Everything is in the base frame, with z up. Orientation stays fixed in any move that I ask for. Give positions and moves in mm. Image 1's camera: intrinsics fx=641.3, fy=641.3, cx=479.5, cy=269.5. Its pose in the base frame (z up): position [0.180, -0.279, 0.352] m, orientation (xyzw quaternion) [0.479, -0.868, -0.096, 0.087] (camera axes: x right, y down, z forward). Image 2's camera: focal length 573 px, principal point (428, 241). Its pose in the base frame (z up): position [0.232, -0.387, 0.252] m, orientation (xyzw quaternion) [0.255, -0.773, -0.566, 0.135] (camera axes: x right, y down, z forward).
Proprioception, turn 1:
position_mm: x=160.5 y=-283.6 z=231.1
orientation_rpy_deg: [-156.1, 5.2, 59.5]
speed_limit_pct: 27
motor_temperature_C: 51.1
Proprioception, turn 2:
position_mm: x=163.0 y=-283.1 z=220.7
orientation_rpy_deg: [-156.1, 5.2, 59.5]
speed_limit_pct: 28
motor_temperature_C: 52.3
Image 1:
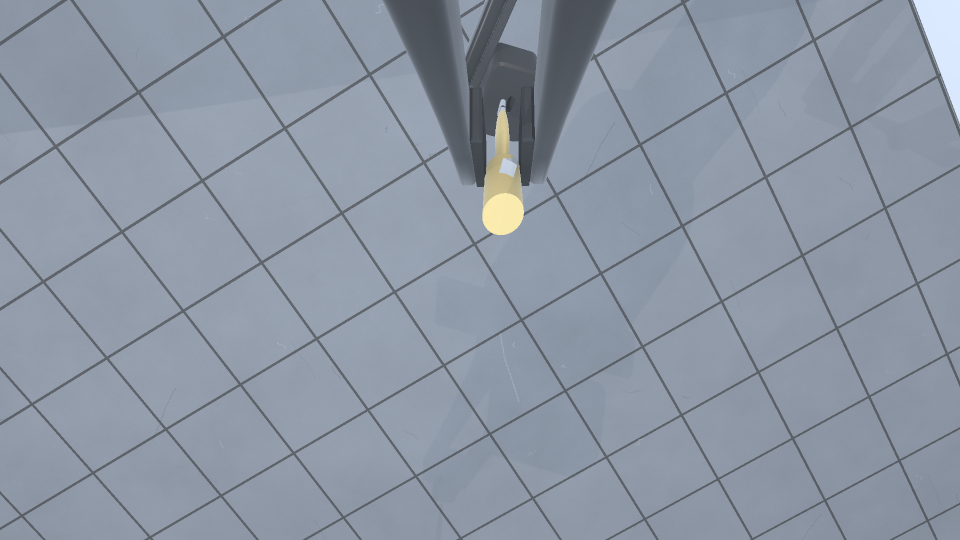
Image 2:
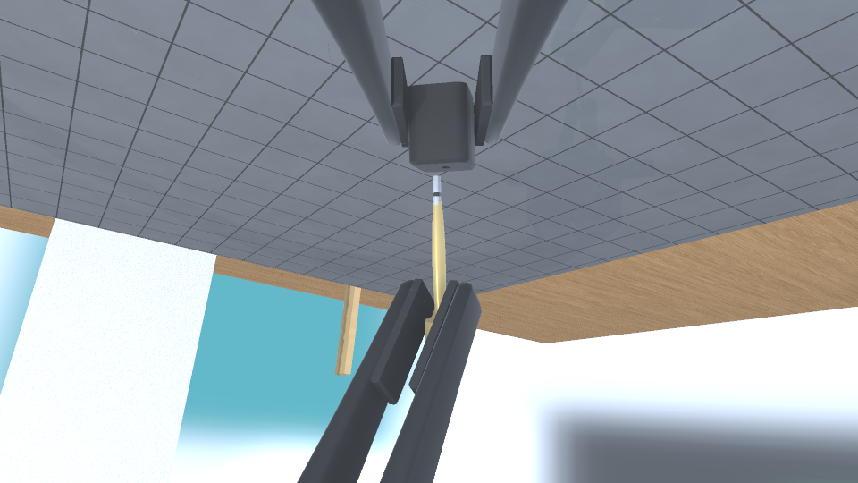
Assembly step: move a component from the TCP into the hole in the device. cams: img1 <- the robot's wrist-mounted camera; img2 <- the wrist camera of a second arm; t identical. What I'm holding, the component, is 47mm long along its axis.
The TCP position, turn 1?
x=160.5 y=-283.6 z=231.1
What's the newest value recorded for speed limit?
28%
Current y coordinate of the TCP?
-283.1 mm
